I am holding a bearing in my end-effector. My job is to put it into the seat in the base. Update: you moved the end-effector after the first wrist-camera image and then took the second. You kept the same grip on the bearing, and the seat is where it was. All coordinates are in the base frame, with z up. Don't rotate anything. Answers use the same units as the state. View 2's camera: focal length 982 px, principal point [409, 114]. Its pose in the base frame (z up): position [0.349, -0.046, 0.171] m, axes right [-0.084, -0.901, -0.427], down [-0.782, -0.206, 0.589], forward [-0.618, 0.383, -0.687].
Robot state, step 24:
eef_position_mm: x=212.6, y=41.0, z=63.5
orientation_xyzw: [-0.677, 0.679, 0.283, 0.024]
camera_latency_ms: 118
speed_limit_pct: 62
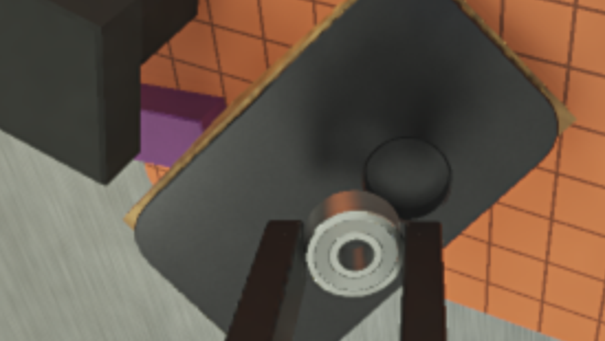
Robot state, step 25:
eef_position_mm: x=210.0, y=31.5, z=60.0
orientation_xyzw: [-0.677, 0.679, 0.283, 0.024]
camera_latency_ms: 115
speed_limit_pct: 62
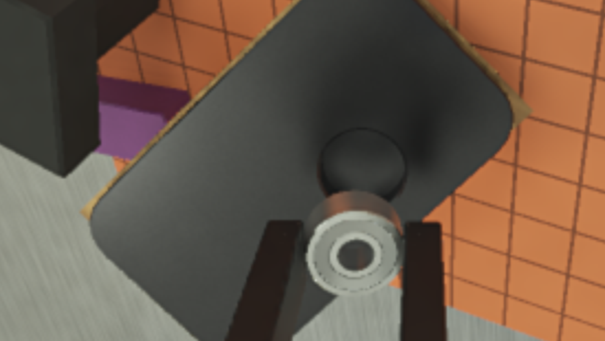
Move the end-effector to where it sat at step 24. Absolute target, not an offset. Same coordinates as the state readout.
x=212.6, y=41.0, z=63.5
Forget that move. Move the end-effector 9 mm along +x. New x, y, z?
x=219.0, y=31.5, z=60.0
